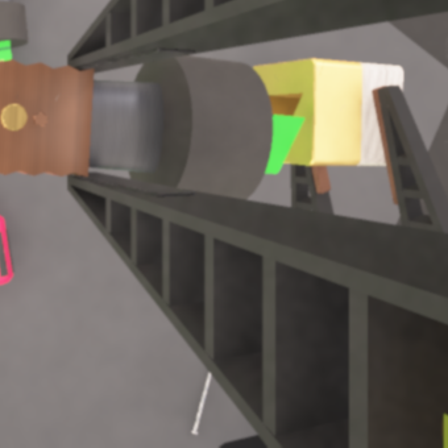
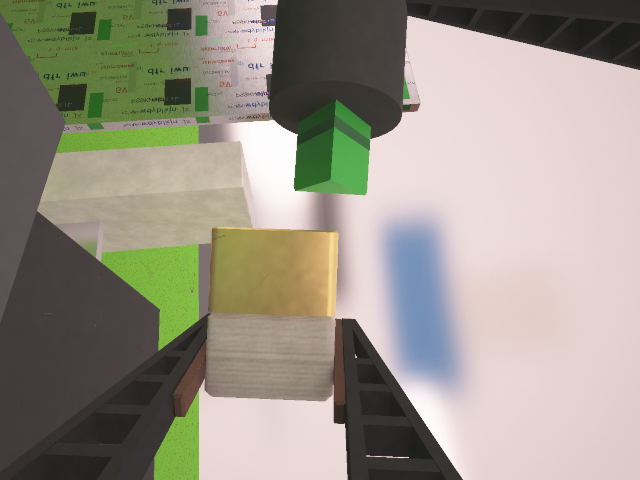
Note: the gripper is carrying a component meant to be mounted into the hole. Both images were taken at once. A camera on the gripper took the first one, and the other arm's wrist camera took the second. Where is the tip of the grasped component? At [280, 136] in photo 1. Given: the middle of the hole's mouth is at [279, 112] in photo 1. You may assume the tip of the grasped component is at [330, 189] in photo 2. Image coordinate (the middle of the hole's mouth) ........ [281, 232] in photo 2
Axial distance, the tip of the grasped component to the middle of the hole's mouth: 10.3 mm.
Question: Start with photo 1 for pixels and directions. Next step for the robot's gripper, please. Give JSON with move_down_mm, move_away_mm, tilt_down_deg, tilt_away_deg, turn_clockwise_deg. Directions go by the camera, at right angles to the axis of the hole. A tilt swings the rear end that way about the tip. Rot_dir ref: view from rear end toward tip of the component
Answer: {"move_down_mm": -7.0, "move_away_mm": 12.0, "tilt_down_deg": 2, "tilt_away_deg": 2, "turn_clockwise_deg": 0}
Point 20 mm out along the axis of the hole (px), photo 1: [226, 110]
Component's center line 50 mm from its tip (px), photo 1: [126, 125]
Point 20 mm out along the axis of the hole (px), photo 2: [284, 154]
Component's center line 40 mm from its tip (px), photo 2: [340, 26]
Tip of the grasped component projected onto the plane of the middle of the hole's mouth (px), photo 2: [328, 232]
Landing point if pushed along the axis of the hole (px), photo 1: [308, 136]
